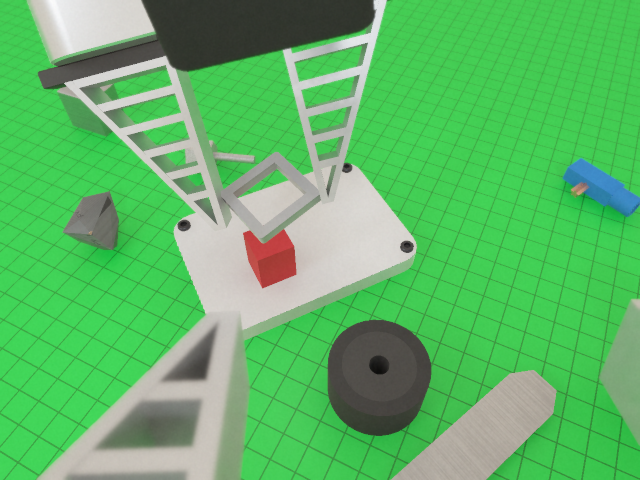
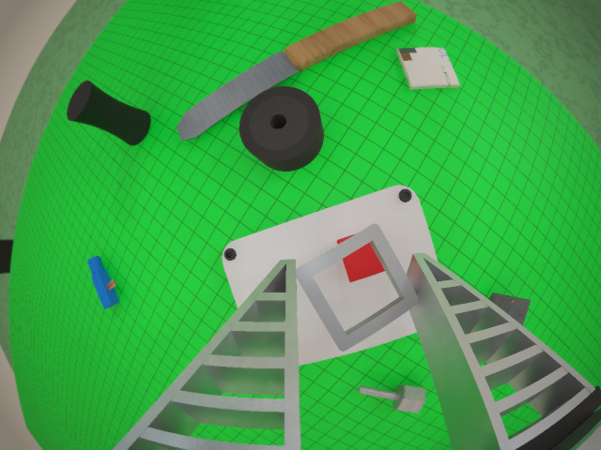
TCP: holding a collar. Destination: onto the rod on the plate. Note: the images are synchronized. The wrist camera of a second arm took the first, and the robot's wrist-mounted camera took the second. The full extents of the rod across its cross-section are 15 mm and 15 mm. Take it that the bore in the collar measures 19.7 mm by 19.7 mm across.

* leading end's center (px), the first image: [271, 199]
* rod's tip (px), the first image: [268, 239]
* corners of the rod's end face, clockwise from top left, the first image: [242, 232], [278, 219], [294, 246], [257, 260]
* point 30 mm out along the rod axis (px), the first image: [260, 183]
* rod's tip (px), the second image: [364, 255]
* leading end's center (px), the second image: [357, 287]
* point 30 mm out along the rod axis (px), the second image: [375, 268]
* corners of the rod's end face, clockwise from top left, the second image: [336, 241], [377, 227], [390, 269], [349, 282]
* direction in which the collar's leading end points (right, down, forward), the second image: [-0.01, 0.15, 0.99]
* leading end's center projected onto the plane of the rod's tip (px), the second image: [354, 278]
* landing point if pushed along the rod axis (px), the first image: [274, 222]
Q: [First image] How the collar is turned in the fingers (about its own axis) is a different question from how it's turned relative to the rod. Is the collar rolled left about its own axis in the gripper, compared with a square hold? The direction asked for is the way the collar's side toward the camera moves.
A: no
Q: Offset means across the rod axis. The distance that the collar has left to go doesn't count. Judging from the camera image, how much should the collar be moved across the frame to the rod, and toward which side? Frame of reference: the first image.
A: 3.2 mm toward the left
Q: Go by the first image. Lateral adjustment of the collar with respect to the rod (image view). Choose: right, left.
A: Left
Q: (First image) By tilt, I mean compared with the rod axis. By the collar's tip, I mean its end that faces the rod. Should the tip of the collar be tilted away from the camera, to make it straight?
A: No
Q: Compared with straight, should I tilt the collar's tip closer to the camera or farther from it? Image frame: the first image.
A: Closer to the camera.
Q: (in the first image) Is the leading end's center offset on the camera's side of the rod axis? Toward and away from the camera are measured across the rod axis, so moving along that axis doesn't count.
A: no
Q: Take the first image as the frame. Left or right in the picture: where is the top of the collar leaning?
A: Left
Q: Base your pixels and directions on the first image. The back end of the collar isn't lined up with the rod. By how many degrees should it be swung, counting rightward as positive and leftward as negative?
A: +10°
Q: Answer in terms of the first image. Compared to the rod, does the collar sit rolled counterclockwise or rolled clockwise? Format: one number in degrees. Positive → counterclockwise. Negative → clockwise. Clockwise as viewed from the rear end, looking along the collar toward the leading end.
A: 12
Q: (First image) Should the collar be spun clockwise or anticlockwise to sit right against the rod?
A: clockwise
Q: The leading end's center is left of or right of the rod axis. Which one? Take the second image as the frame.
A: left
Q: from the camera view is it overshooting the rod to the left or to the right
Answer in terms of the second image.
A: to the left
